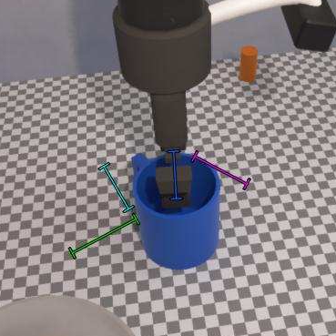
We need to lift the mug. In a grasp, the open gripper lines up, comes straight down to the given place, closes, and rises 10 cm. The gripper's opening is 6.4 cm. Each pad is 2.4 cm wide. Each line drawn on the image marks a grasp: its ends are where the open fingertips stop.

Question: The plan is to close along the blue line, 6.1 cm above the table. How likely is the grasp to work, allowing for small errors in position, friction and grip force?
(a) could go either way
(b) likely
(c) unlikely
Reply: b
